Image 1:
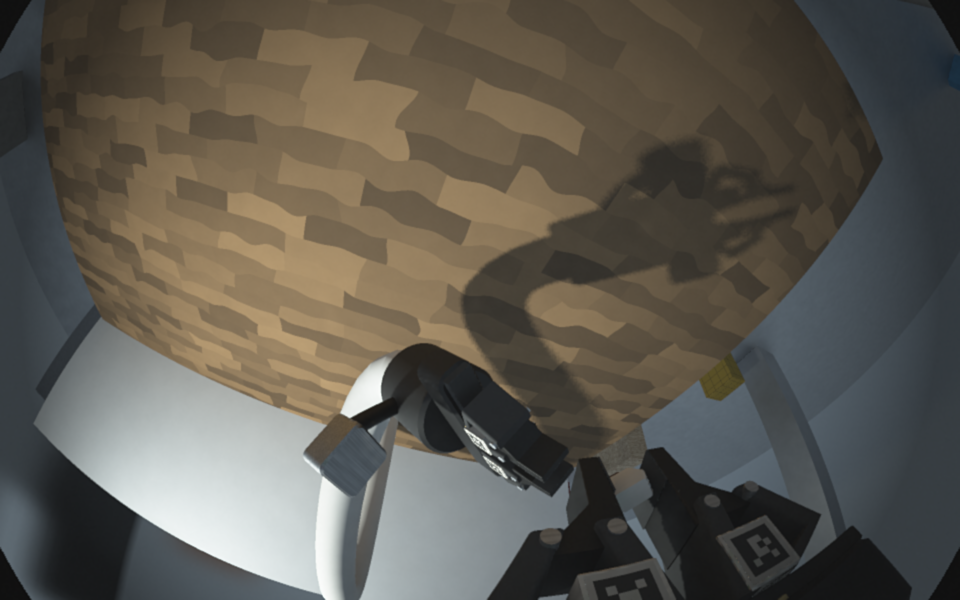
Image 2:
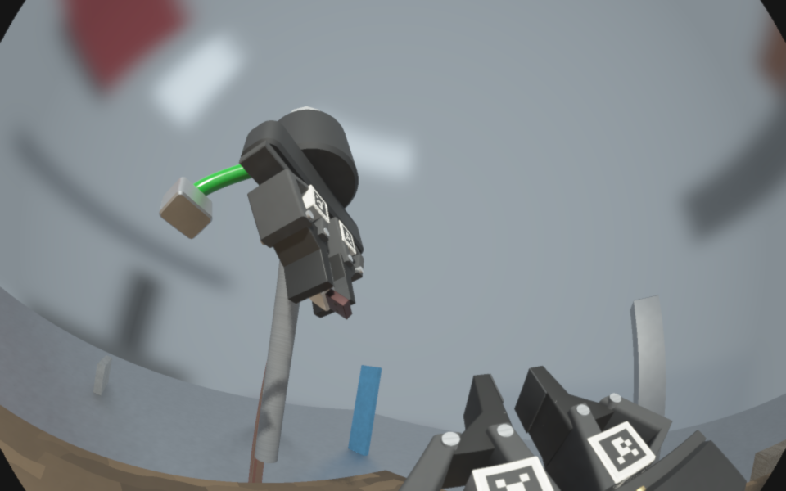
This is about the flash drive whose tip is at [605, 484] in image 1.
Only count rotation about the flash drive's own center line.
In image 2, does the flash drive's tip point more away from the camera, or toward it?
toward
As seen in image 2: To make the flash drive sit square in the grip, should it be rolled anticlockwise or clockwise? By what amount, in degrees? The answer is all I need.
anticlockwise, 22.5°
